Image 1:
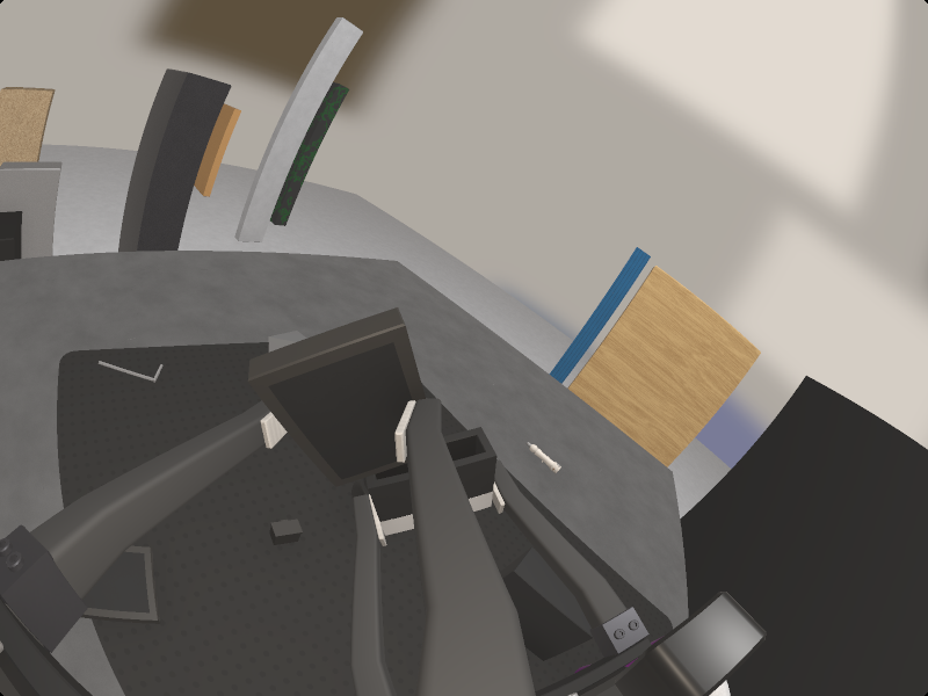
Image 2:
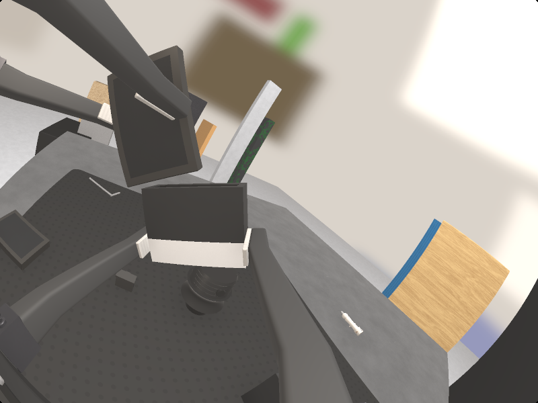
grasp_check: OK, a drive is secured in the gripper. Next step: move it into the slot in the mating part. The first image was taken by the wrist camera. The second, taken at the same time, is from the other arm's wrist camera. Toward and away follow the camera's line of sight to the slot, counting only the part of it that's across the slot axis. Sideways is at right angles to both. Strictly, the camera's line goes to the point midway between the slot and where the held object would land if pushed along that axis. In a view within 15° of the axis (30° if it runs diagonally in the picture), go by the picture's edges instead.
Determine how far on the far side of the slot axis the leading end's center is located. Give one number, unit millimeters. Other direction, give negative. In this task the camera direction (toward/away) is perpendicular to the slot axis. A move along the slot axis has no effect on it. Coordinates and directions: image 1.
-3.0
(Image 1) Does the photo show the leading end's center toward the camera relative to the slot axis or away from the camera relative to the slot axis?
Toward
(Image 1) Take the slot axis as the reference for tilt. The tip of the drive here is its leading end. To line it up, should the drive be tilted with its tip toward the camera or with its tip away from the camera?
Tilt it 10° with its tip toward the camera.
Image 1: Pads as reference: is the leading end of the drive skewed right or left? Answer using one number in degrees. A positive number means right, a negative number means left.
5
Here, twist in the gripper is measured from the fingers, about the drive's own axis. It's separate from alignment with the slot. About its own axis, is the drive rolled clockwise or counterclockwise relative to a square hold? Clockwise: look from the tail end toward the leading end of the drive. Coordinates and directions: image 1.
Counterclockwise
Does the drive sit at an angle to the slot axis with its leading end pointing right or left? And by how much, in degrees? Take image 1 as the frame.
8° right
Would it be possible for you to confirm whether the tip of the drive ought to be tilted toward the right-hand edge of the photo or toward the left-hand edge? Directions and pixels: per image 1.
It ought to be tilted toward the left-hand edge.
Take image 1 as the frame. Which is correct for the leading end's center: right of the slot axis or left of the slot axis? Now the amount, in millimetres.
19.2 mm left
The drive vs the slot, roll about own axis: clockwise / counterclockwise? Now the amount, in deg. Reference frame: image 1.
1° counterclockwise
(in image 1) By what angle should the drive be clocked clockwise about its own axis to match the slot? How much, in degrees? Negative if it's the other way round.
1
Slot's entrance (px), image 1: x=428, y=456
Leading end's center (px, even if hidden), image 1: x=385, y=461
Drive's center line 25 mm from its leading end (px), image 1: x=368, y=431
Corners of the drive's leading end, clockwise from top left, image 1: x=334, y=470, x=433, y=435, x=439, y=450, x=337, y=486
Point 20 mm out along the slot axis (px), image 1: x=425, y=426
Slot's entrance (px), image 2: x=193, y=185
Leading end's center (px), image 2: x=162, y=177
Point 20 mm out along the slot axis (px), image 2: x=192, y=150
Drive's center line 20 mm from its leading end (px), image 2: x=154, y=145
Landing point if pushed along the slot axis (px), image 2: x=163, y=186
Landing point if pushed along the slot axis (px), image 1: x=387, y=468
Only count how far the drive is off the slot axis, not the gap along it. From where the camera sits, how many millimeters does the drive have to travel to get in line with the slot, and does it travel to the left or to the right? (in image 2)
18.0 mm, to the right
